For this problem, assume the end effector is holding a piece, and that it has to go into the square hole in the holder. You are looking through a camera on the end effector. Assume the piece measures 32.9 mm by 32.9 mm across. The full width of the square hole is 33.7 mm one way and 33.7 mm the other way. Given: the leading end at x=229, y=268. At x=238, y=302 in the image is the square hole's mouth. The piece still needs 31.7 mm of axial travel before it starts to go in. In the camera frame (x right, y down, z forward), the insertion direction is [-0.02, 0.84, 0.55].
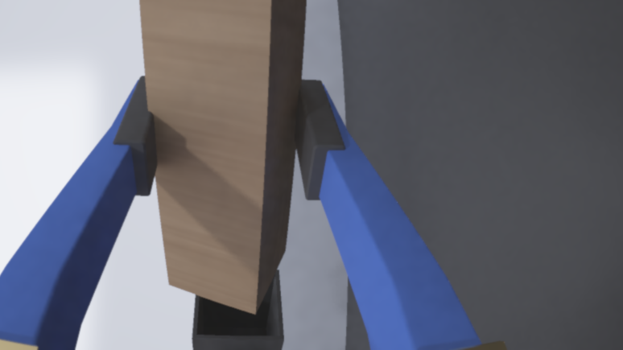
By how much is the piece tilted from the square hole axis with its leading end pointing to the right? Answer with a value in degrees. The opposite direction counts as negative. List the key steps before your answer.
Leading end at x=229, y=268
50 mm back along its center line: x=229, y=155
If it were straight, that would be at x=233, y=163
The difference has a component of 4.1 px to the left
At about 3.36 px/mm, that's 4.1 / 3.36 = 1.2 mm
Its rear end leans asin(1.2 / 50) = 1° that way, so its leading end points to the right
Answer: 1
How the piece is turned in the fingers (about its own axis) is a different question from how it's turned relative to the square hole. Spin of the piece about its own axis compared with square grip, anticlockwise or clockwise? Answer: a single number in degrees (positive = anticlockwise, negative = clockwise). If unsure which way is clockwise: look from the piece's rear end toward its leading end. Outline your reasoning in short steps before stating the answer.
Across its leading end, its midline runs from x=189, y=255 to x=271, y=280
Square in the fingers, that would run from x=184, y=267 to x=274, y=268
So it's rolled about 22° clockwise
Answer: -22
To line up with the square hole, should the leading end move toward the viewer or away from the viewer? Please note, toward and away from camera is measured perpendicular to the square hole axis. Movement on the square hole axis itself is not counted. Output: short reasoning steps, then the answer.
Leading end at x=229, y=268, square hole at x=238, y=302
Gap along the axis ≈ 31.7 mm
Pushed straight in, it lands at x=227, y=312
Its miss has a component of 11.0 px toward the viewer
Scale that way ≈ 1.93 px/mm
Offset = 11.0 / 1.93 = 5.7 mm
Answer: away
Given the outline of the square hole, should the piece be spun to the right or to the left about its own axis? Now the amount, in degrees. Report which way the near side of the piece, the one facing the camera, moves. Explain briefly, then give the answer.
Across its leading end, its midline runs from x=189, y=255 to x=271, y=280
Matched to the square hole, that would run from x=184, y=267 to x=274, y=268
So it's rolled about 22° to the left
Answer: 22° right
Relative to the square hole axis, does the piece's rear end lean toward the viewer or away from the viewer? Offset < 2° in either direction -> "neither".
away
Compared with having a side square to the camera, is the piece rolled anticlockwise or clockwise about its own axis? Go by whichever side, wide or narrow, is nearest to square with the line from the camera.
clockwise
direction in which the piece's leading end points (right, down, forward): [0.00, 0.88, 0.47]
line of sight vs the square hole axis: 33°
